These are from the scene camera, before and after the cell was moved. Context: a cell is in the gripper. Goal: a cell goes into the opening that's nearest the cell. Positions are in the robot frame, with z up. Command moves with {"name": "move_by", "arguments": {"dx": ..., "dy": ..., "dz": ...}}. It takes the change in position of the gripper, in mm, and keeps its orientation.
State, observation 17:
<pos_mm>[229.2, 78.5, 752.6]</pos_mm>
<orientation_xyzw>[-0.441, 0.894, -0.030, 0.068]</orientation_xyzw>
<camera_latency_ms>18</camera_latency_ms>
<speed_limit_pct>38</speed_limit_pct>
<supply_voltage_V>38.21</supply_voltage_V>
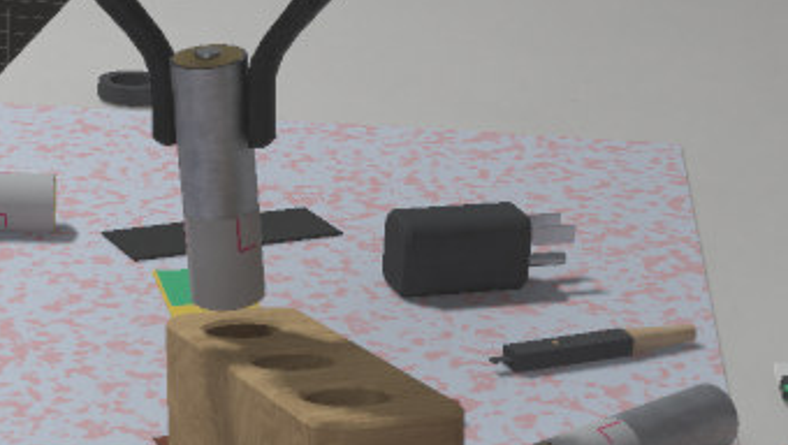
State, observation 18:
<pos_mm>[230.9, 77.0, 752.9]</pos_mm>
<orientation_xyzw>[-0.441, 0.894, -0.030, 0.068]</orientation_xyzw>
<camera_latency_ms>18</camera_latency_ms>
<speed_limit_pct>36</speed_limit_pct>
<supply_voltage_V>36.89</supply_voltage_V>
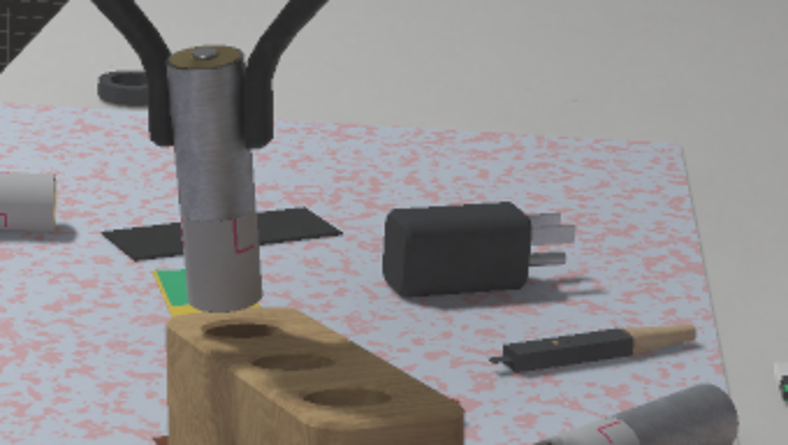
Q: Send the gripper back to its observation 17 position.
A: {"name": "move_by", "arguments": {"dx": -1.7, "dy": 1.5, "dz": -0.3}}
